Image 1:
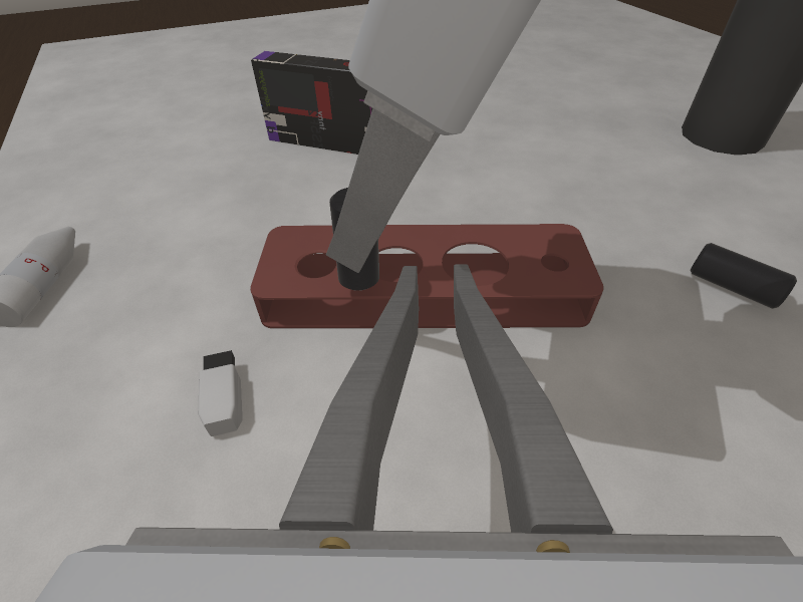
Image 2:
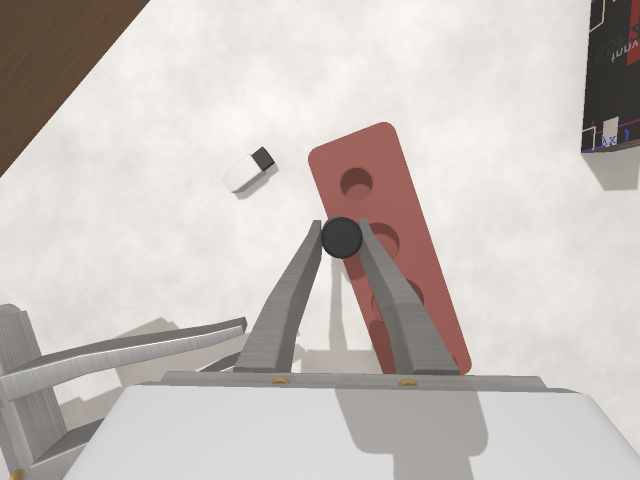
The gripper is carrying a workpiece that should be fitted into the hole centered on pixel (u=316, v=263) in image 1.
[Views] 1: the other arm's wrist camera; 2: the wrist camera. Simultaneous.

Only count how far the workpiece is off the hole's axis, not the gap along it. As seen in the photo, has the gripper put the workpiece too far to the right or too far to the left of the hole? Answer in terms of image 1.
It has put it too far to the right.

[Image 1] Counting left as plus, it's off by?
-23.1 mm

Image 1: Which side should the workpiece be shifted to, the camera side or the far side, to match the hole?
The far side, 30.4 mm.

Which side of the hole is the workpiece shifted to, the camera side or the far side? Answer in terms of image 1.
The camera side, 30.4 mm.

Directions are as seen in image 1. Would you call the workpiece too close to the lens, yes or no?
Yes
